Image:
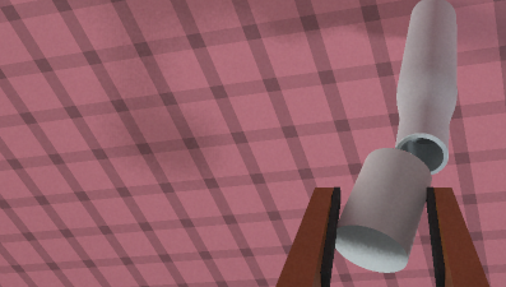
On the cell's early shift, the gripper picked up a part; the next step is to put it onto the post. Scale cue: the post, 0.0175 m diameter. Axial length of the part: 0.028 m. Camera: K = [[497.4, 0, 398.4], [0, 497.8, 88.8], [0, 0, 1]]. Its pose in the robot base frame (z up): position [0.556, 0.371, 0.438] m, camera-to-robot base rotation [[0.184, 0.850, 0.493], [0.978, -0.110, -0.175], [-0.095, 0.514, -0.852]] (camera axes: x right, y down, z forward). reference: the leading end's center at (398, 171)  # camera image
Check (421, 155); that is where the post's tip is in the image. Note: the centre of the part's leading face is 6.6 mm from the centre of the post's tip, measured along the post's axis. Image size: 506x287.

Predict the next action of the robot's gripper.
Tilt the part's rear end 10° to the right and 11° nearer to the camera, pivoting on its leading end. Shift the part 6.6 mm to the right and 2.1 mm nearer to the camera. Then guide it straight on.

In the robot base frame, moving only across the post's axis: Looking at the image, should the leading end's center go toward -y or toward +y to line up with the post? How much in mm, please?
7.0 mm +y

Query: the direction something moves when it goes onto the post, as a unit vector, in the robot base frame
[0.00, 0.00, -1.00]

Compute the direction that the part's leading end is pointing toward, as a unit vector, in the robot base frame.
[-0.13, 0.22, -0.97]
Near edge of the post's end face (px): (424, 134)
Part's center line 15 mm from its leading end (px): (383, 210)
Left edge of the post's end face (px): (394, 152)
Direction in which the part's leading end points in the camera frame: [0.28, -0.63, 0.72]
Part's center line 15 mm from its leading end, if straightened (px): (393, 206)
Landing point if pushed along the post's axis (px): (400, 158)
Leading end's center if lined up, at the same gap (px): (420, 169)
